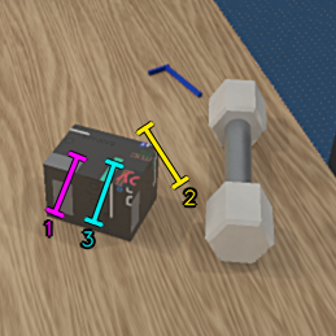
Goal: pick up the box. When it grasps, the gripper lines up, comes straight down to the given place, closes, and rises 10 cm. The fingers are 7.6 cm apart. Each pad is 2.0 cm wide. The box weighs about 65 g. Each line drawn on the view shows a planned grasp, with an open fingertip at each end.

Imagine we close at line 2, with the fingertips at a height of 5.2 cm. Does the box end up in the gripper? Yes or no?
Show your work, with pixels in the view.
Open fingertips: [145, 128] and [180, 182]
Way in: clear.
The fingers overlap it by 0.6 cm from their tips.
They meet a corner or a slope.
That's too steep for friction to hold.
Answer: No
